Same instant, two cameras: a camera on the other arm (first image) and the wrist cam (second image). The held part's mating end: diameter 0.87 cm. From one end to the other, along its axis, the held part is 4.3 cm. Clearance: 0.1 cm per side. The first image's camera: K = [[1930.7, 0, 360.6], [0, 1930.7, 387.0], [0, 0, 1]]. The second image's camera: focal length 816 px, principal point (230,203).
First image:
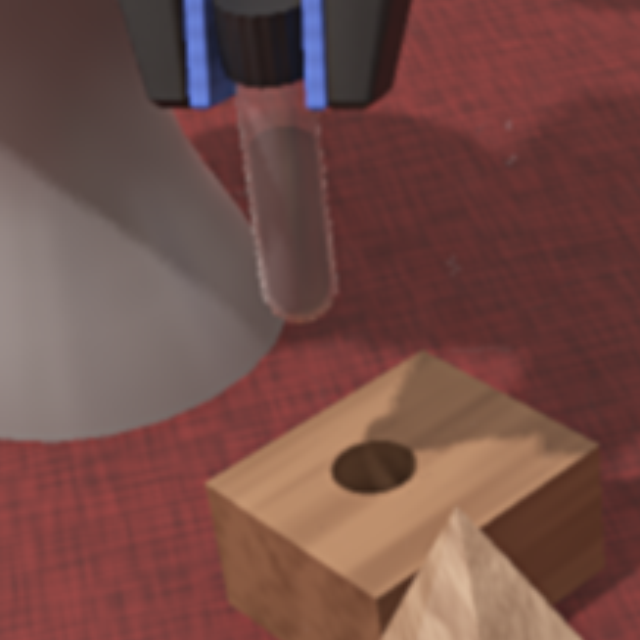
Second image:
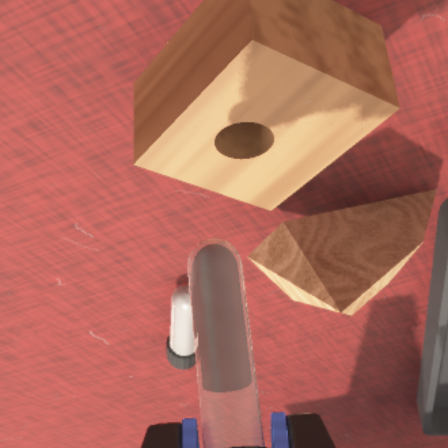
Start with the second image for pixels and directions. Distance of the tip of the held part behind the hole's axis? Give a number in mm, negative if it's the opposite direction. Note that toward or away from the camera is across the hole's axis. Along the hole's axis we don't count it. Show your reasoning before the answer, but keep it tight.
The second image: leading end at (212,242), hole at (244,141)
The first image: leading end at (302,313), hole at (374,466)
Let g be the gap along the axis, d the offset away from the second image's camera, and s the offset to the right in the second image
s ≈ -6.8 mm
In the second image it looks 15.8 mm out along the axis: 0.79 g + 0.61 d + 0.02 s = 15.8
In the first image it looks 19.0 mm out along the axis: 0.79 g - 0.59 d - 0.16 s = 19.0
Solving: g = 21.4 mm, d = -1.6 mm
Answer: -1.6

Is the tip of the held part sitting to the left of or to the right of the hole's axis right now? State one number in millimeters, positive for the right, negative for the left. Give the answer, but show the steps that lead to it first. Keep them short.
Leading end at (212,242), hole at (244,141)
Gap along the axis ≈ 21.4 mm
Pushed straight in, it lands at (206,137)
Its miss has a component of 38.0 px to the left
Scale that way ≈ 5.63 px/mm
Offset = 38.0 / 5.63 = 6.7 mm
Answer: -6.7

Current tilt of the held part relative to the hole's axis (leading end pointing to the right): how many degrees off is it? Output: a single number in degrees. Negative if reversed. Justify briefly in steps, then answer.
Leading end at (212,242)
30 mm back along its center line: (231,426)
If it were straight, that would be at (222,423)
The difference has a component of 8.8 px to the right
At about 6.98 px/mm, that's 8.8 / 6.98 = 1.3 mm
Its rear end leans asin(1.3 / 30) = 2° that way, so its leading end points to the left
Answer: -2

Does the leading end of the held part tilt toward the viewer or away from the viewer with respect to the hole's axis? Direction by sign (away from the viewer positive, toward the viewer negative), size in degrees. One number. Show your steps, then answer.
If it were straight, the held part would be seen about 59° from end-on
It's seen about 63° from end-on
Its rear end leans 63 - 59 = 4° away from the viewer, so its leading end points toward the viewer
Answer: -4
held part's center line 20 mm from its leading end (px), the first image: (285,172)
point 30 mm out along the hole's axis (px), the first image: (347,261)
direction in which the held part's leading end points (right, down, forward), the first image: [0.08, 0.76, 0.64]
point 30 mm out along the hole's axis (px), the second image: (257,290)
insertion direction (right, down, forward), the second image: [-0.06, -0.83, 0.55]
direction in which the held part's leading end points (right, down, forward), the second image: [-0.11, -0.86, 0.49]
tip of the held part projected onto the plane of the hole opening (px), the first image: (323,456)
